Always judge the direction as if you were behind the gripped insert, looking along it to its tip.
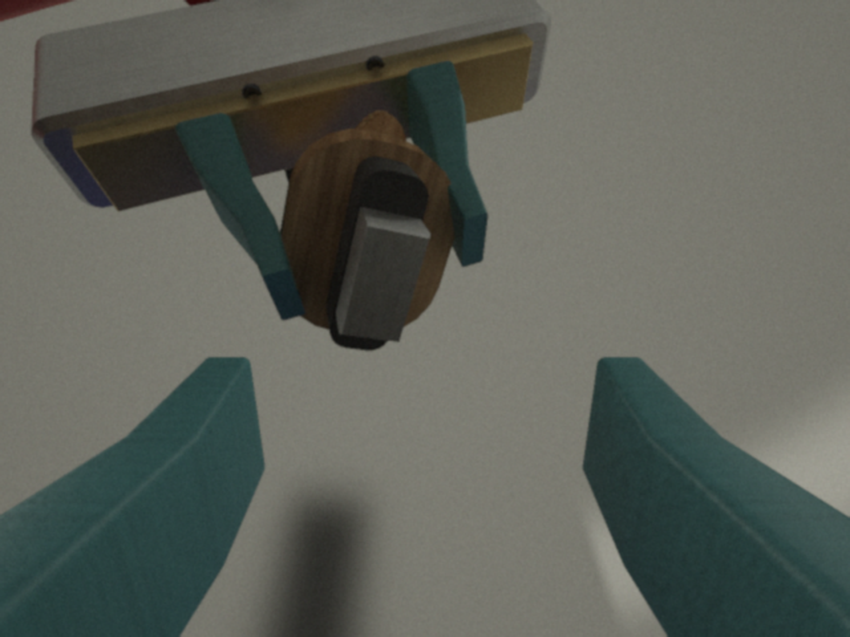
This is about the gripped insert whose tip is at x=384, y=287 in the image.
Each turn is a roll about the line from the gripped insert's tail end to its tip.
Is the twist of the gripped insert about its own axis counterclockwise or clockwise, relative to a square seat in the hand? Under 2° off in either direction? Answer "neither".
Counterclockwise
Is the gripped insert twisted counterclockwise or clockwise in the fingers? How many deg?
Counterclockwise, 26°
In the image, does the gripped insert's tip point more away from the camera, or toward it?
Toward
